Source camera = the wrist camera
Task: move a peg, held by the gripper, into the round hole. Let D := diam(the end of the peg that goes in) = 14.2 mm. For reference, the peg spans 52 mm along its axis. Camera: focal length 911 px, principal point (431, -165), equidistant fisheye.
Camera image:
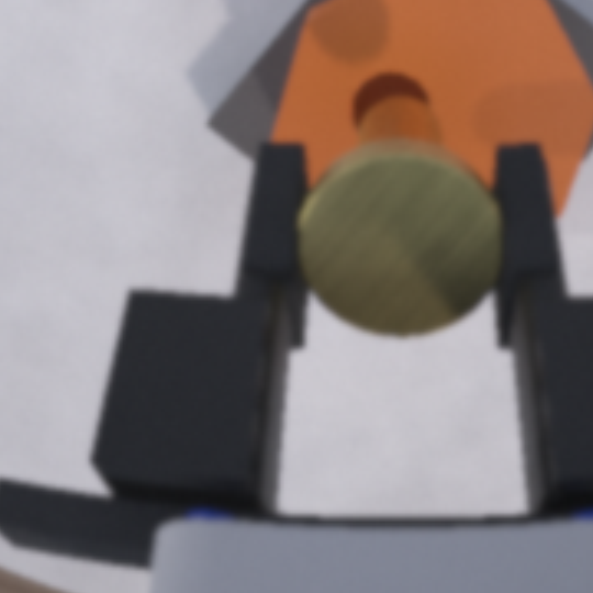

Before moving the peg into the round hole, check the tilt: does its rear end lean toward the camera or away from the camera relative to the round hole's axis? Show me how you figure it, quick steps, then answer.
Tip at (400, 134)
50 mm back along its center line: (400, 246)
If it were straight, that would be at (411, 256)
The difference has a component of 10.4 px toward the camera
At about 7.32 px/mm, that's 10.4 / 7.32 = 1.4 mm
Its rear end leans asin(1.4 / 50) = 2° that way, so its tip points away from the camera
Answer: toward
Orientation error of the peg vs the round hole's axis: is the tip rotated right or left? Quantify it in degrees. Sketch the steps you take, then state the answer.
Tip at (400, 134)
50 mm back along its center line: (400, 246)
If it were straight, that would be at (411, 256)
The difference has a component of 10.4 px left
At about 8.35 px/mm, that's 10.4 / 8.35 = 1.2 mm
Its rear end leans asin(1.2 / 50) = 1° that way, so its tip points right
Answer: right, 1 degree
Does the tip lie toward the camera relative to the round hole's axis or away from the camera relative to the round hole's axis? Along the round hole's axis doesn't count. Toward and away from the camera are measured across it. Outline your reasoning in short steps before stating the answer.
Tip at (400, 134), round hole at (391, 110)
Gap along the axis ≈ 9.7 mm
Pushed straight in, it lands at (399, 118)
Its miss has a component of 9.2 px away from the camera
Scale that way ≈ 5.18 px/mm
Offset = 9.2 / 5.18 = 1.8 mm
Answer: away
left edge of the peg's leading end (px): (366, 136)
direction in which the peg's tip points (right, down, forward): [-0.03, 0.05, 1.00]
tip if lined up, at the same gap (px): (392, 125)
